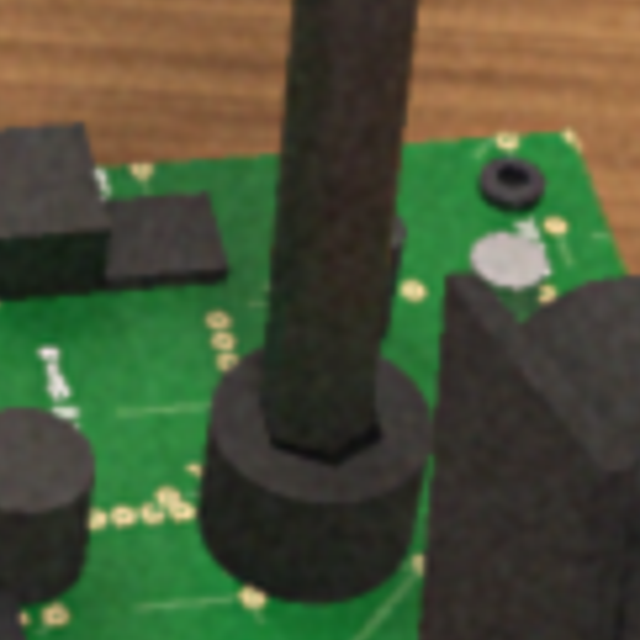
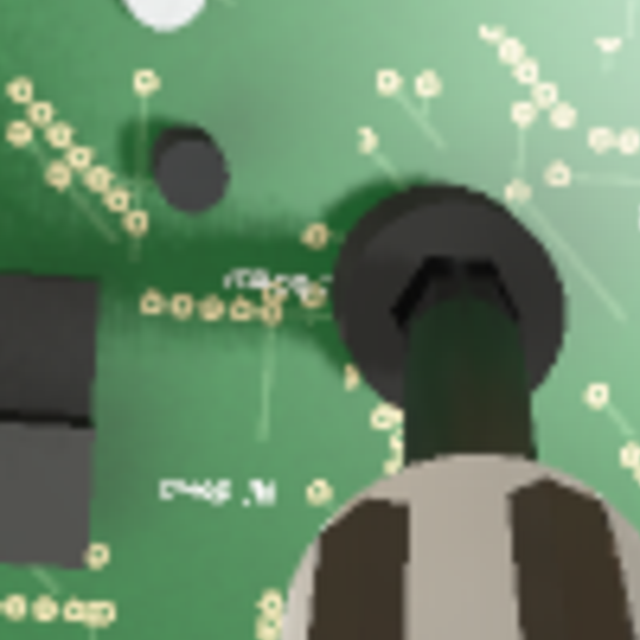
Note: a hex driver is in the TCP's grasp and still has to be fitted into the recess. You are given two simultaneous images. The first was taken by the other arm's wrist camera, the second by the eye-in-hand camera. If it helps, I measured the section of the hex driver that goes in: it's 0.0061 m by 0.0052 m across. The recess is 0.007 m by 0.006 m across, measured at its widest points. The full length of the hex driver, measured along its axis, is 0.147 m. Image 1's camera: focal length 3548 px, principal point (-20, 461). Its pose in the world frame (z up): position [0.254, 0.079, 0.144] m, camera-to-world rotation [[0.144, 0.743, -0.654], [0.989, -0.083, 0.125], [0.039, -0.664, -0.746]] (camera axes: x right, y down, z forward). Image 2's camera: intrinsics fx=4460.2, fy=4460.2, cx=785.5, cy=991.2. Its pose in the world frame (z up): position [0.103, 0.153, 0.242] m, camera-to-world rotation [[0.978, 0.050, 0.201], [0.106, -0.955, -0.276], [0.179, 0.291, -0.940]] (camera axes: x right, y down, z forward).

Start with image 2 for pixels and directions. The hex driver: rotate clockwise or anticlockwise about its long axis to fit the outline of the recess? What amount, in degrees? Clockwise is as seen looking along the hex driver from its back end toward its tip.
4.0° clockwise
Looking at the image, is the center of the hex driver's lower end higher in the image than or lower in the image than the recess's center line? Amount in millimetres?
1 mm lower
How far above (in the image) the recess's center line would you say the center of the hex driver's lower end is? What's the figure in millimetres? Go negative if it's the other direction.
-1
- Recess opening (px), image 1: (321, 419)
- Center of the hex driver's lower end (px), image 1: (314, 419)
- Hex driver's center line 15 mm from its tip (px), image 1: (336, 196)
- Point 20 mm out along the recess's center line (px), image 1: (366, 142)
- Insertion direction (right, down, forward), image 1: [-0.04, 0.66, 0.75]
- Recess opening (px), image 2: (455, 315)
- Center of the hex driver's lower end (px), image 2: (462, 326)
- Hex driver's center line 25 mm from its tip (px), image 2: (467, 408)
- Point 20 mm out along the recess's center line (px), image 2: (500, 376)
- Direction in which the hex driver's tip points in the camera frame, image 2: [-0.08, -0.30, 0.95]
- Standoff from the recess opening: 0 mm
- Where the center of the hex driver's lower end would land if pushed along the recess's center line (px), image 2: (461, 325)
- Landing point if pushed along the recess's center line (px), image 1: (313, 424)
